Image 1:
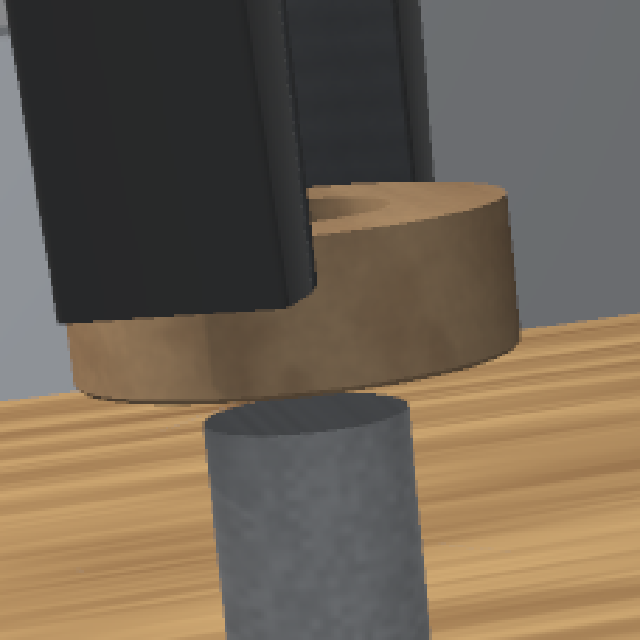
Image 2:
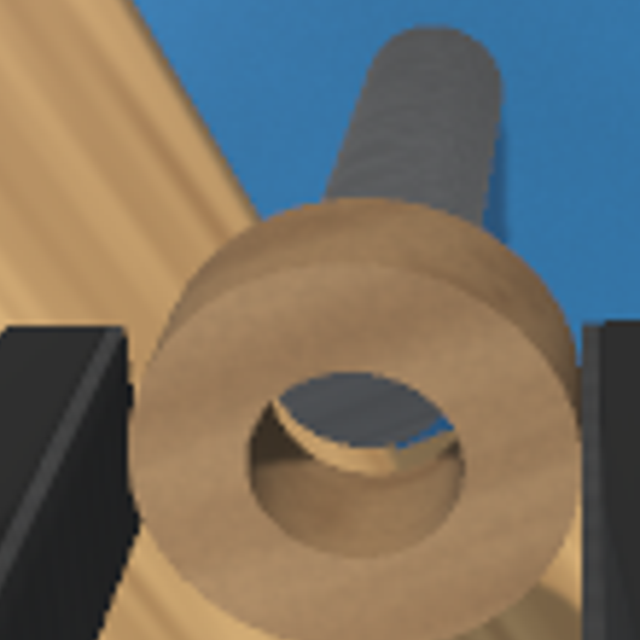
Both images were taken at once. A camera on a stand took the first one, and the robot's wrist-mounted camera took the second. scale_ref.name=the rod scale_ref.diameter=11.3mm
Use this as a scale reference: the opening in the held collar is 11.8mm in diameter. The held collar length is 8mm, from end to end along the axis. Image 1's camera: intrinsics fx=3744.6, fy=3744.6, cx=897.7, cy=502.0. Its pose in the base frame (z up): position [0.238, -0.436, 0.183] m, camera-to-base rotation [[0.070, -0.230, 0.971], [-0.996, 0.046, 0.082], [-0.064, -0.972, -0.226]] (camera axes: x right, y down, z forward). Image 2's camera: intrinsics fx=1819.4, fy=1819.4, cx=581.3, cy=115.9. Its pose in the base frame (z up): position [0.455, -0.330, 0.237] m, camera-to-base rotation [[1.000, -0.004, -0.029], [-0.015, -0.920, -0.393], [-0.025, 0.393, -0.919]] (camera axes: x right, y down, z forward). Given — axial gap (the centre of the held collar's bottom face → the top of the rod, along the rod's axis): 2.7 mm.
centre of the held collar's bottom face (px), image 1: [300, 363]
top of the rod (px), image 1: [306, 413]
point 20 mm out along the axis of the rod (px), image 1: [269, 53]
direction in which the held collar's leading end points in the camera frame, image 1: [0.08, 0.98, 0.20]
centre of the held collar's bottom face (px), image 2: [371, 387]
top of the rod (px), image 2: [361, 368]
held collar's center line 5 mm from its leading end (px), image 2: [362, 433]
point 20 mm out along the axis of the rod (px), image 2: [307, 577]
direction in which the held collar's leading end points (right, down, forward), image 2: [0.00, -0.38, 0.93]
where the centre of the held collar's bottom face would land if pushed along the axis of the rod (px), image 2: [377, 363]
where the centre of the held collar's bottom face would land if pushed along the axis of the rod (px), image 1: [304, 410]
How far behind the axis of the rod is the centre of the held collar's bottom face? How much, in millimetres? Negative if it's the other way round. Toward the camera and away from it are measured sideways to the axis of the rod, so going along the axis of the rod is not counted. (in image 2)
-0.6
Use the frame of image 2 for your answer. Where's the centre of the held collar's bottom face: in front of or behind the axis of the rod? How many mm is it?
0.6 mm in front
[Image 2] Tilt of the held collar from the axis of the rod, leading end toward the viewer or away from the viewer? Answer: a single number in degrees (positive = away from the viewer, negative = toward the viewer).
1
